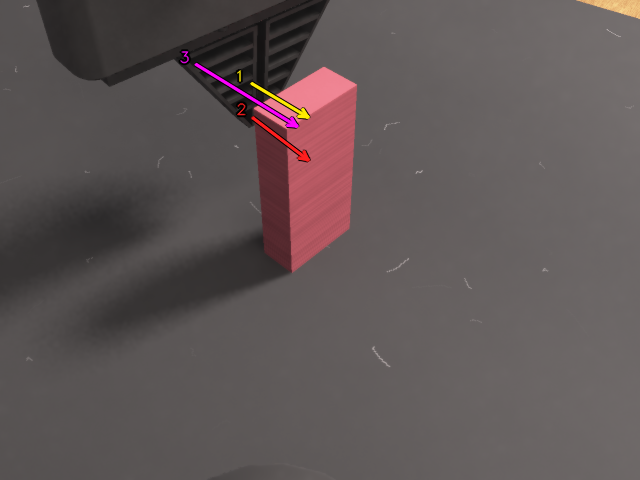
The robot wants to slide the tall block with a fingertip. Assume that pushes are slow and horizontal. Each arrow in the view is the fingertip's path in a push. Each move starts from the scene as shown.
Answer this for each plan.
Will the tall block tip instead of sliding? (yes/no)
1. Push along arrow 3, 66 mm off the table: yes
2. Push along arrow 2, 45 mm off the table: yes
